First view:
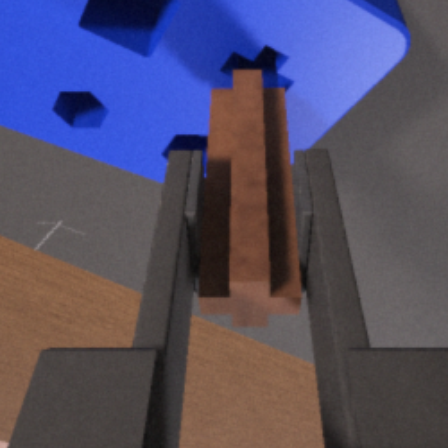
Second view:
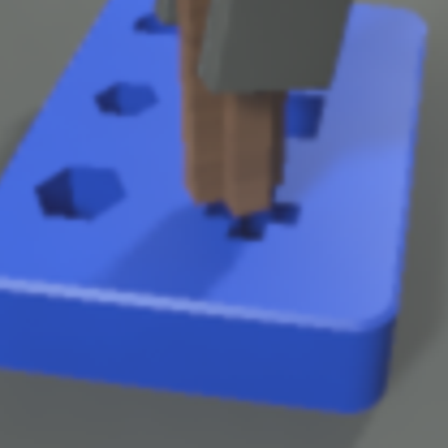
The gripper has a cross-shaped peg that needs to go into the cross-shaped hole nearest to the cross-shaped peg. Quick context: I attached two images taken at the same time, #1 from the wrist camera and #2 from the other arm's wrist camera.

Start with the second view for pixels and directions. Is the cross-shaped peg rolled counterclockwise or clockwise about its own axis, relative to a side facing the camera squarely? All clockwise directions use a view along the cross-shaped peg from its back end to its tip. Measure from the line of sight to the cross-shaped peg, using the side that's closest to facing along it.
counterclockwise
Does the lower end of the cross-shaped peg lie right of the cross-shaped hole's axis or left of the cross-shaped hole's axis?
left
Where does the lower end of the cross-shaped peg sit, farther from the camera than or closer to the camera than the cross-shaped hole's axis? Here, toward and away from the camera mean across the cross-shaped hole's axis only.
farther
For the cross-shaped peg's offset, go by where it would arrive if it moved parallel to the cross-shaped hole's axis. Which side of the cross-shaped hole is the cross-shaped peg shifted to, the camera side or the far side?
The far side, 1.3 mm.
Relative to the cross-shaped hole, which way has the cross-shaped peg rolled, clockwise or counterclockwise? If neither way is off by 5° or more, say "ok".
counterclockwise
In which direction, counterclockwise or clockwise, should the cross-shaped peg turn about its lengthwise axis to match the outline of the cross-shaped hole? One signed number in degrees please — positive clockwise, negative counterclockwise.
32
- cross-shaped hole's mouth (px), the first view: (257, 76)
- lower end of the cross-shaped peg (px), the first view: (247, 98)
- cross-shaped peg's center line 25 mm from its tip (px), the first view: (248, 175)
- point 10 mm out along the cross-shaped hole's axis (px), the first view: (258, 103)
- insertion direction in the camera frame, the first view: [0.01, -0.75, 0.66]
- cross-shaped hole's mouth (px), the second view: (252, 210)
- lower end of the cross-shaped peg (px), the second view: (234, 185)
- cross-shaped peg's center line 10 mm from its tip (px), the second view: (234, 141)
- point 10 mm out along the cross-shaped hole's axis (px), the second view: (253, 167)
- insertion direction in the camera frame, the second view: [-0.06, 0.72, 0.70]
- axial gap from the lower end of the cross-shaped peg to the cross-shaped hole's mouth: 5.1 mm
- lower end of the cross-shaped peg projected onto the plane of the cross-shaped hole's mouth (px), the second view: (234, 206)
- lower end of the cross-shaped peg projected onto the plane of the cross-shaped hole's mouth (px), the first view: (247, 85)
